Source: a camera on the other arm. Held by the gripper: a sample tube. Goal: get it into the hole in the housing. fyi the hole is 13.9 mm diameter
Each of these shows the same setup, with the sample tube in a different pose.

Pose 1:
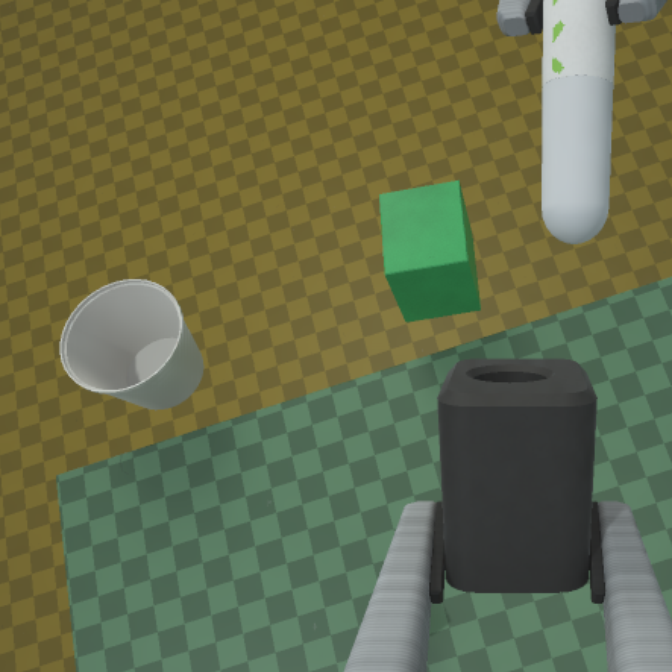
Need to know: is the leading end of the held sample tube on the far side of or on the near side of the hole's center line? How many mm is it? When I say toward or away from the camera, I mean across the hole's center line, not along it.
22 mm to the far side
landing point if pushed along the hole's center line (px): [570, 351]

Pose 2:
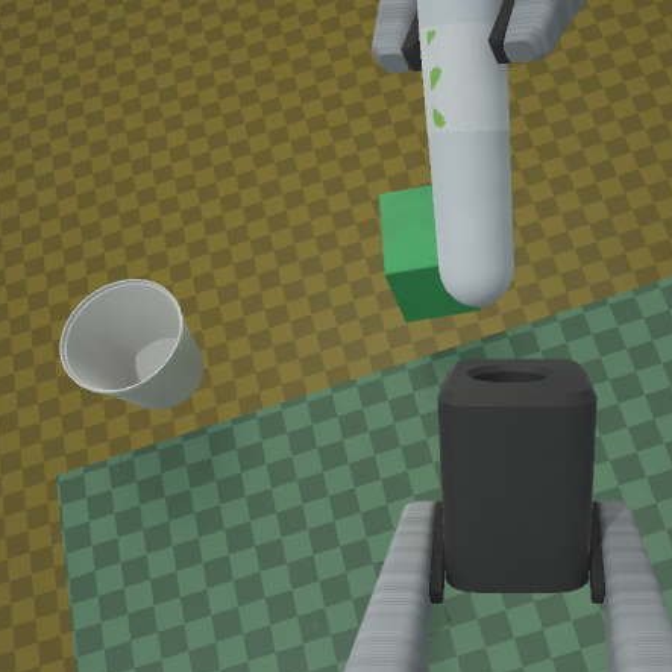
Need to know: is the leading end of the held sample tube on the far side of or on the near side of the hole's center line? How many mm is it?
3 mm to the far side
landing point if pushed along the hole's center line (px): [480, 369]

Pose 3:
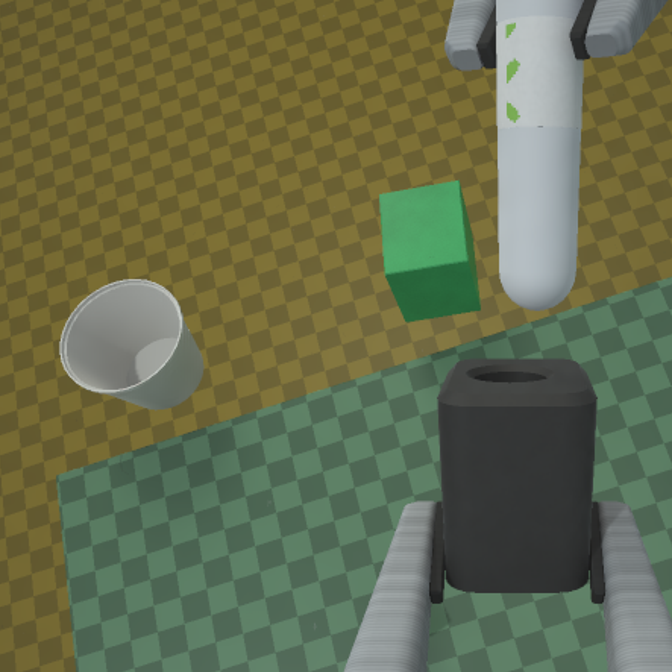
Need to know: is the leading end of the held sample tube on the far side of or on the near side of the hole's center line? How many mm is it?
2 mm to the near side
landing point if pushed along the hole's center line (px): [536, 375]

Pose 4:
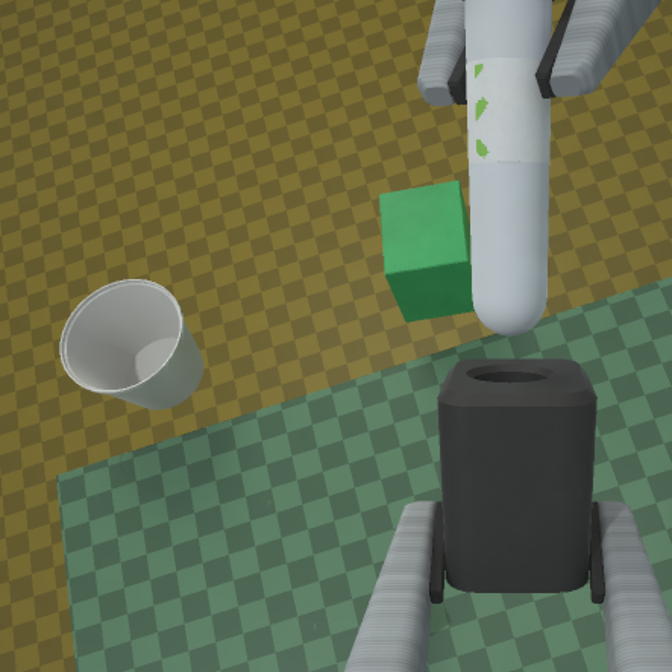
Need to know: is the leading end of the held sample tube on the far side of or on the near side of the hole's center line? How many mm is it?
0 mm
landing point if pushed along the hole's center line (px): [510, 373]

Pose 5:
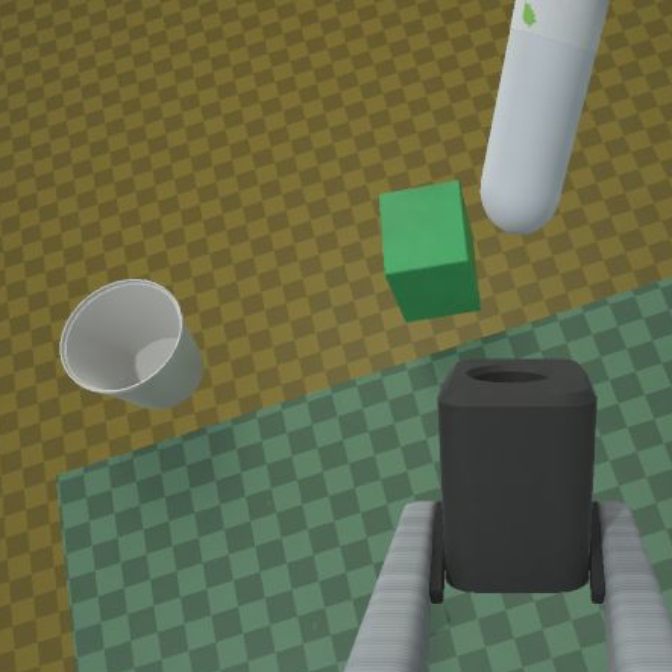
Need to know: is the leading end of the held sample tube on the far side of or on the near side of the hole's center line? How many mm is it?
0 mm
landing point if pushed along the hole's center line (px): [511, 373]

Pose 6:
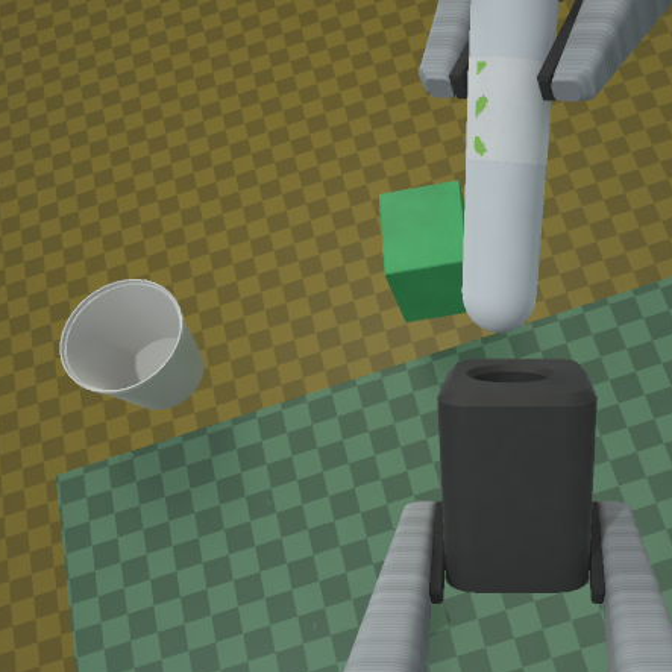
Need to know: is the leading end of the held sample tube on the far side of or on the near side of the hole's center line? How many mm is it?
2 mm to the far side
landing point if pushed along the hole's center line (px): [497, 371]

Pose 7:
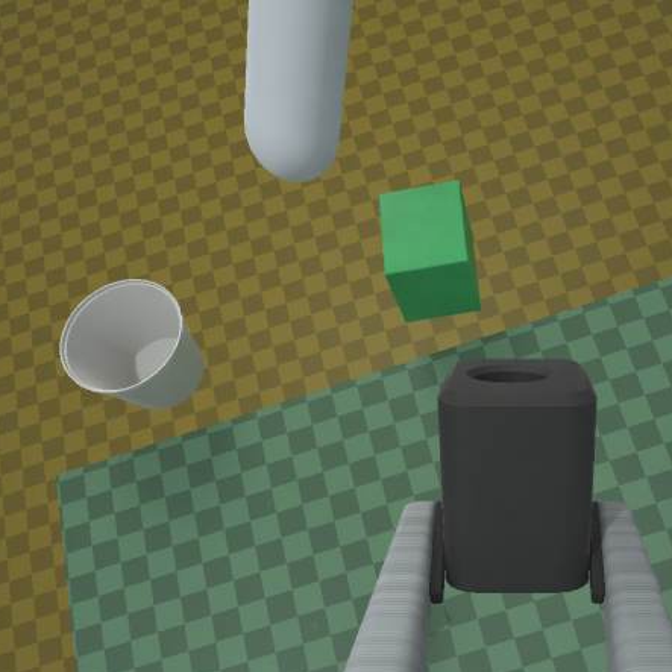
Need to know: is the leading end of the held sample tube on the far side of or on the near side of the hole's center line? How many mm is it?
6 mm to the near side
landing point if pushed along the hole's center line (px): [314, 386]
